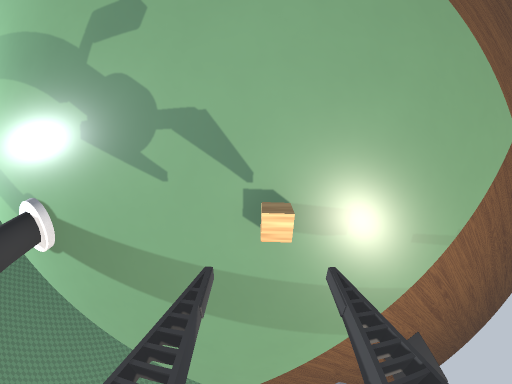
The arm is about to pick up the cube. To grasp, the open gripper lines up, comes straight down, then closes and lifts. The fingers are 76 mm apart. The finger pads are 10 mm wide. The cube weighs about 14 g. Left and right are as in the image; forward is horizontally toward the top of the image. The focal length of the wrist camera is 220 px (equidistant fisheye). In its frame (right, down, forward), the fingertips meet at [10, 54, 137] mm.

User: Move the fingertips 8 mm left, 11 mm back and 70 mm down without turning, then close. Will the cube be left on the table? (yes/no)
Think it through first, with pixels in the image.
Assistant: Open fingertips: [219, 236] and [297, 238]
Their height above the table: 21 mm
Way in: clear.
The fingers overlap it by 8 mm from their tips.
They only catch its edge, so the first finger pushes it aside.
Answer: yes

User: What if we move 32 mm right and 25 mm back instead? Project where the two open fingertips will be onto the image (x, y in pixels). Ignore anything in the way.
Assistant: [261, 300] and [359, 294]

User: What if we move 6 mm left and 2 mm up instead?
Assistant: [204, 273] and [318, 275]
